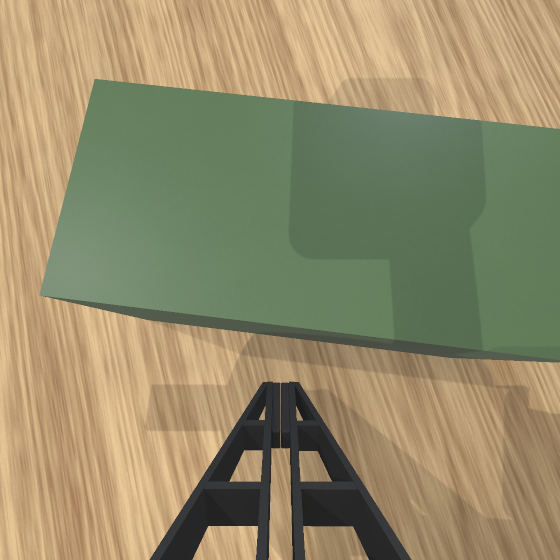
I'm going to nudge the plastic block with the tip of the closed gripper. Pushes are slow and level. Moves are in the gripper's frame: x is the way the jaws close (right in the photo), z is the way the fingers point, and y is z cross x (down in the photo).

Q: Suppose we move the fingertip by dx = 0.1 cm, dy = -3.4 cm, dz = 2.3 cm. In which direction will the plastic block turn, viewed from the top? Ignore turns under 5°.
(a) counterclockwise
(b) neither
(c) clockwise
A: c
